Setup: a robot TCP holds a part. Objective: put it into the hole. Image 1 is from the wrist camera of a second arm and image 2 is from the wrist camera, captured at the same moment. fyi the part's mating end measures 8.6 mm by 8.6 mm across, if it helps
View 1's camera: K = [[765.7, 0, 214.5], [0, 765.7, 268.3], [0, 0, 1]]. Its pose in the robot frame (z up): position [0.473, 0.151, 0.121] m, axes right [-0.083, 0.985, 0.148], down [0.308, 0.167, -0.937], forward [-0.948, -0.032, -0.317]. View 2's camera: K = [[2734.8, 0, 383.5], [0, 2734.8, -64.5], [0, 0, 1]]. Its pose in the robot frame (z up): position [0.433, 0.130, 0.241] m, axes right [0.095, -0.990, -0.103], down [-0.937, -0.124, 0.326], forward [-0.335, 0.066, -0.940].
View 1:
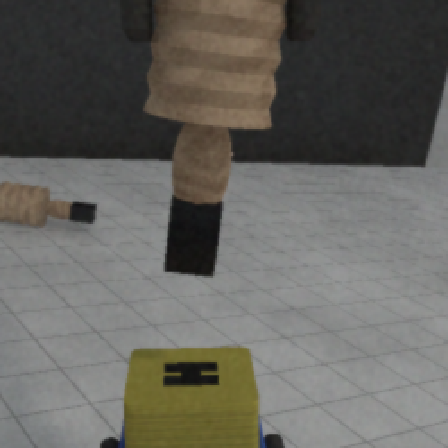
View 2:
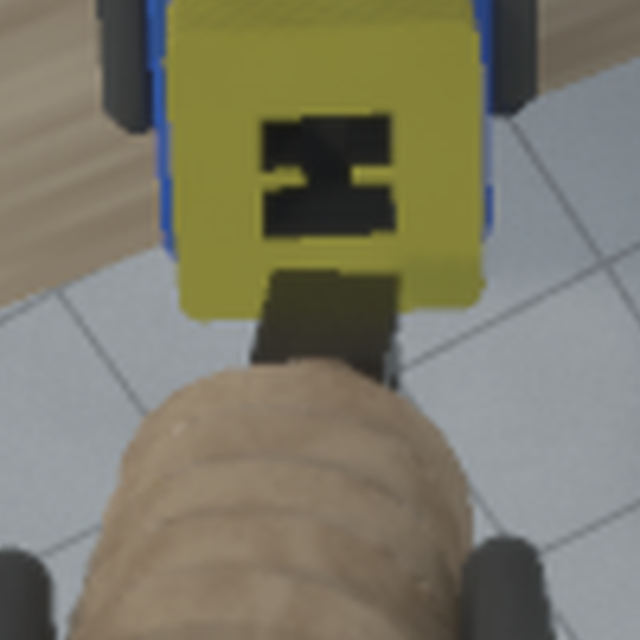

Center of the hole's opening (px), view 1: (190, 373)
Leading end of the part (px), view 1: (189, 267)
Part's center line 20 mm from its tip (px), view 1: (203, 153)
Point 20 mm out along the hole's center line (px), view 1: (189, 267)
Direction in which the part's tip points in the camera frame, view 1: [-0.13, 0.94, 0.30]
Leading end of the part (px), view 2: (337, 325)
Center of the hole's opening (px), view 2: (327, 176)
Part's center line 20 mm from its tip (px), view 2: (305, 483)
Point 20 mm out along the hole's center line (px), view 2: (337, 304)
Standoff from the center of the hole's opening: 19.6 mm
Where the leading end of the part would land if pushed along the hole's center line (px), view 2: (328, 198)
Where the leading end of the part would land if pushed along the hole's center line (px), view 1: (191, 369)
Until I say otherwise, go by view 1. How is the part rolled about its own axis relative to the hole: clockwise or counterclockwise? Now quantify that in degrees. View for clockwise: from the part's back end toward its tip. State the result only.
2 degrees clockwise
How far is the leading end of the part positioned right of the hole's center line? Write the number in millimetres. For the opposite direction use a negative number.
0.0
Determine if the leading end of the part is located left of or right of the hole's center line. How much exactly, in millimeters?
0.0 mm
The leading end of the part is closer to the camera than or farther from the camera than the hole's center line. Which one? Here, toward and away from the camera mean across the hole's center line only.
Farther
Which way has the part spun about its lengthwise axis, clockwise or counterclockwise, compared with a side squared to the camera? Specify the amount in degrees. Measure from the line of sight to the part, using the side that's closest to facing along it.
1 degree counterclockwise
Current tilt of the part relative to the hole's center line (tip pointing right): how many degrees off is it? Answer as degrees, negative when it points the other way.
-8
